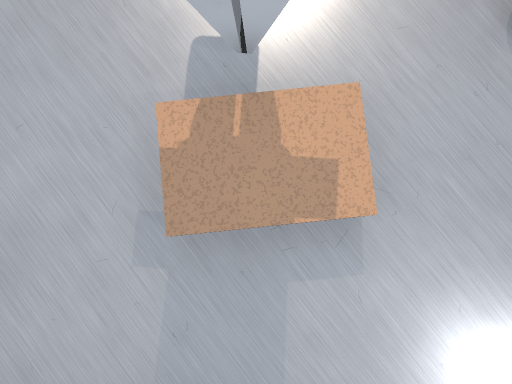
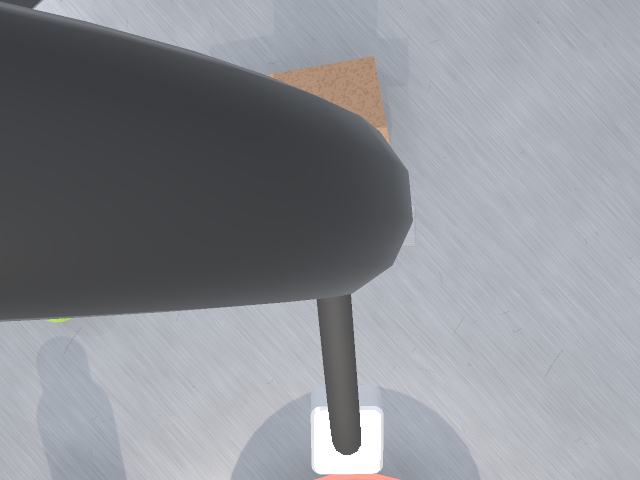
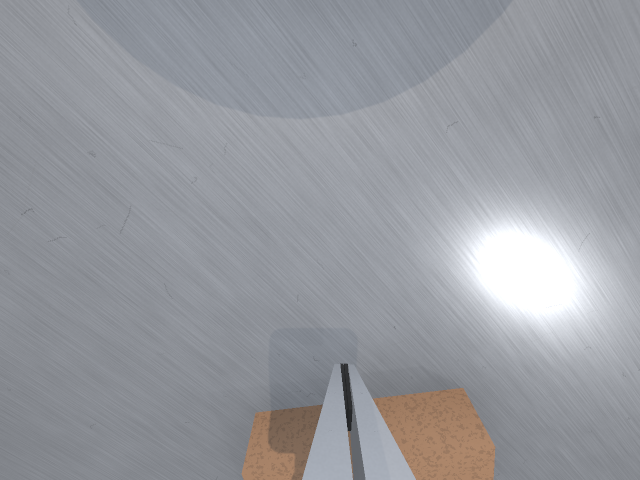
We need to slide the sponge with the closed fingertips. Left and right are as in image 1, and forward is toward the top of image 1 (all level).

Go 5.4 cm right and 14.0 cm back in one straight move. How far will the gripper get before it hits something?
About 2.5 cm
